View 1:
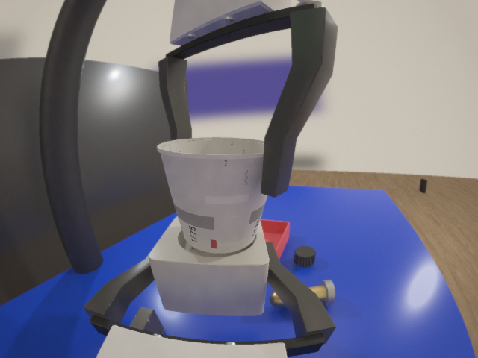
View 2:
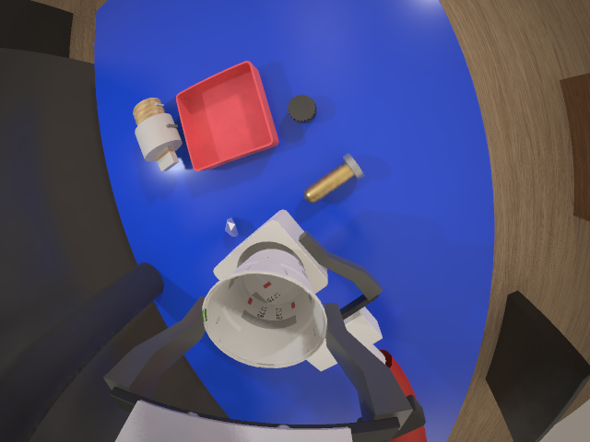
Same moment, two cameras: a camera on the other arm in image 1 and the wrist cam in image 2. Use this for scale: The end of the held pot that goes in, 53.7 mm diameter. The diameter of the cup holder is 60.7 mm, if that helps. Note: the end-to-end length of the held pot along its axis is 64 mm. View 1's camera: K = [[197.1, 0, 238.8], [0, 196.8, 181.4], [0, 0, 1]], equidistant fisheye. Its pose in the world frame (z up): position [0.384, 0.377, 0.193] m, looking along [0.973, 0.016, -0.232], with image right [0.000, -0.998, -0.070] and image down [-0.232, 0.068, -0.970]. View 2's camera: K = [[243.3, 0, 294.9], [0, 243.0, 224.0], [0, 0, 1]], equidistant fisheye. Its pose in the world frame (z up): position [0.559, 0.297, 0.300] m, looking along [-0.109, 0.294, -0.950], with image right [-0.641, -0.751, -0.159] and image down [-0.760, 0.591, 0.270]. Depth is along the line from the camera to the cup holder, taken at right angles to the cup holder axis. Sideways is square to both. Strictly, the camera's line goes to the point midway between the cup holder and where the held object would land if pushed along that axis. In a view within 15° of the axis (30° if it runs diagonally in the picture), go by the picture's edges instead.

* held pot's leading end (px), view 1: (219, 230)
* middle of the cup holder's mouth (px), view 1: (217, 234)
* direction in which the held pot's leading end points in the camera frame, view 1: [-0.03, 0.95, 0.32]
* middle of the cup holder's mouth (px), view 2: (270, 275)
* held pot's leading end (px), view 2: (273, 278)
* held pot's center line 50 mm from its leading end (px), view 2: (265, 314)
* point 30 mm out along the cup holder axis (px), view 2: (262, 291)
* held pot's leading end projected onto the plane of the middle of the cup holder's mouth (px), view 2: (274, 275)
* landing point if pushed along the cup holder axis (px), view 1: (219, 236)
